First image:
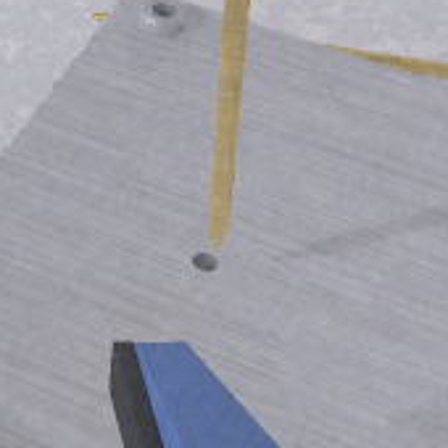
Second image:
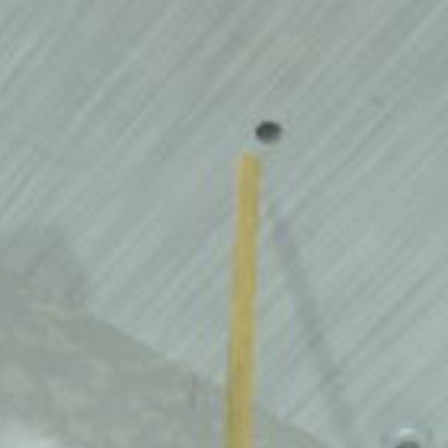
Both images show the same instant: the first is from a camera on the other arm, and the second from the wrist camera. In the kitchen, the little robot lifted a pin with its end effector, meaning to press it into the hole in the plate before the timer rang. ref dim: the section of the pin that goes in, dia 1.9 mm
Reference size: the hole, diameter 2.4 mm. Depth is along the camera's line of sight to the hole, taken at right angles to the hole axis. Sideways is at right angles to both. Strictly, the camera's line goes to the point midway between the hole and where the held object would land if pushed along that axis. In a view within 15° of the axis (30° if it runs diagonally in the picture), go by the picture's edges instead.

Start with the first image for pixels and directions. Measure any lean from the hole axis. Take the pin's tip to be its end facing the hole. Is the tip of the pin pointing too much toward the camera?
No
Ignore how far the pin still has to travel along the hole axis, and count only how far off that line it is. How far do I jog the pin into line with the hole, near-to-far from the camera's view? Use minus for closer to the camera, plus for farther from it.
+1.7 mm
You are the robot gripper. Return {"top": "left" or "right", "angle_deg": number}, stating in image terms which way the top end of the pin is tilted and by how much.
{"top": "left", "angle_deg": 10}
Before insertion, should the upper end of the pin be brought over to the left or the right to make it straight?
right
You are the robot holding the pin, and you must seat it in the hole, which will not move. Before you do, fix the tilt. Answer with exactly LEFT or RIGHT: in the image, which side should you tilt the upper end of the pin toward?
RIGHT
